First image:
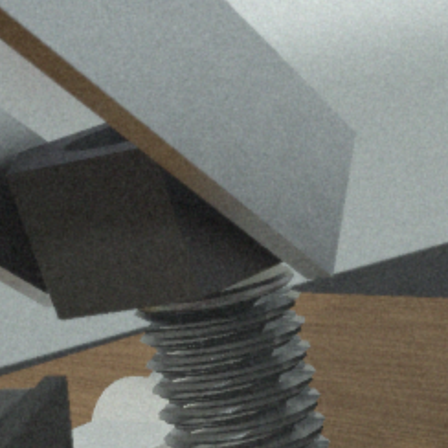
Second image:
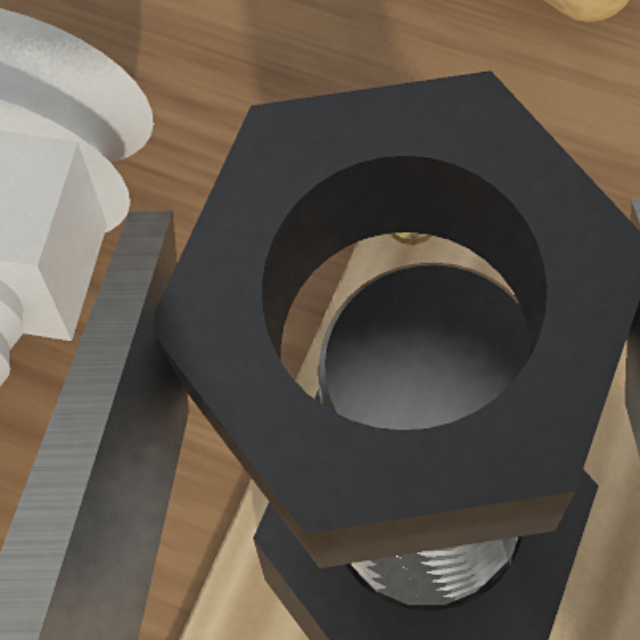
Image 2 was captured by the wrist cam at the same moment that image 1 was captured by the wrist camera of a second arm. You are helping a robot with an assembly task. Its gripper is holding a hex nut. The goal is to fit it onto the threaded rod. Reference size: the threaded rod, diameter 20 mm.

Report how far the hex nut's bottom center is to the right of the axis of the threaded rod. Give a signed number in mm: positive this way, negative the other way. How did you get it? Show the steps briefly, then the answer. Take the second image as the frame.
Bottom at (405, 350), threaded rod at (433, 363)
Gap along the axis ≈ 2.4 mm
Pushed straight on, it lands at (405, 362)
Its miss has a component of 28.2 px to the left
Scale that way ≈ 12.02 px/mm
Offset = 28.2 / 12.02 = 2.3 mm
Final answer: -2.3
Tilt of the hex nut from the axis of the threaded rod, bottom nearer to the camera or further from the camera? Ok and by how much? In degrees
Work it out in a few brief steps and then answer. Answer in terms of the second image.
Bottom at (405, 350)
10 mm back along its center line: (404, 315)
If it were straight, that would be at (405, 299)
The difference has a component of 15.8 px nearer to the camera
At about 12.06 px/mm, that's 15.8 / 12.06 = 1.3 mm
Its back end leans asin(1.3 / 10) = 7° that way, so its bottom points further from the camera
Final answer: 7° further
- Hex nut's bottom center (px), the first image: (193, 263)
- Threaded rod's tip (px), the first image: (212, 281)
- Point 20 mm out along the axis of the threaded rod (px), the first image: (175, 112)
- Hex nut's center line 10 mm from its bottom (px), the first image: (167, 182)
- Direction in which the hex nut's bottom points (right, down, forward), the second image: [0.02, 0.41, 0.91]
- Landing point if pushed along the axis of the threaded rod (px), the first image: (198, 283)
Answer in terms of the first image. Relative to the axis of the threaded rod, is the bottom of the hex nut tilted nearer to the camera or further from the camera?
Further
